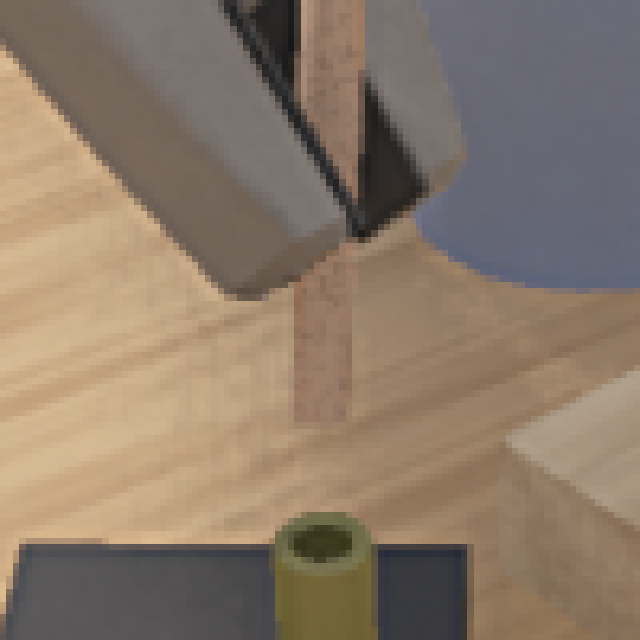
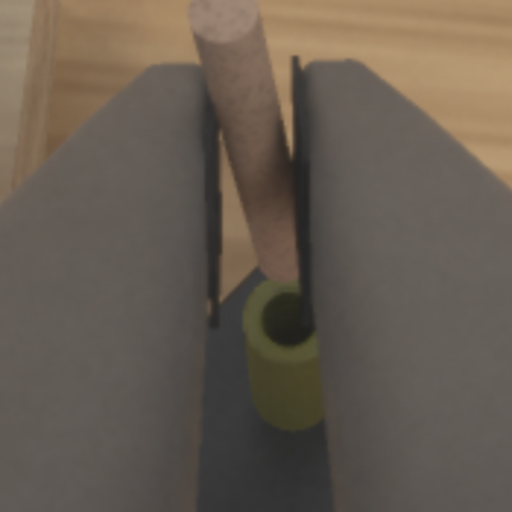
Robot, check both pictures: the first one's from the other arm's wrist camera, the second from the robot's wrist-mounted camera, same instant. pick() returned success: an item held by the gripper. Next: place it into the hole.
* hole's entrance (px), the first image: [322, 539]
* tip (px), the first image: [320, 411]
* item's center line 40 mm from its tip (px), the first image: [331, 39]
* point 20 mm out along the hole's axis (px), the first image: [314, 383]
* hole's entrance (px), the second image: [288, 317]
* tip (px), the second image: [284, 256]
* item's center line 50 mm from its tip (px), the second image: [225, 19]
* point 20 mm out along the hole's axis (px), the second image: [285, 250]
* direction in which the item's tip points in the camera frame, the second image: [0.12, 0.56, 0.82]
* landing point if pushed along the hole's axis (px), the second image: [287, 312]
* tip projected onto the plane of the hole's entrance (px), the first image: [327, 541]
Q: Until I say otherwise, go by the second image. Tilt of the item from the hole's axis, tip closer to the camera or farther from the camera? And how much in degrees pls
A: closer, 1°
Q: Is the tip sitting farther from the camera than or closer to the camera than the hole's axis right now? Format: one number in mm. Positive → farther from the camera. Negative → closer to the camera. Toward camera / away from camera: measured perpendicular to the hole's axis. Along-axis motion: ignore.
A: +0.6
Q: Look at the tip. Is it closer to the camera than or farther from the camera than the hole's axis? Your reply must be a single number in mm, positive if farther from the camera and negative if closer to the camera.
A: +0.6
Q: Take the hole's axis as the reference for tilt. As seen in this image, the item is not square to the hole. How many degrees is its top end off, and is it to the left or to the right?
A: 4 degrees, to the left
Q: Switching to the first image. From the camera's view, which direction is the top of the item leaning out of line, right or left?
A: Right
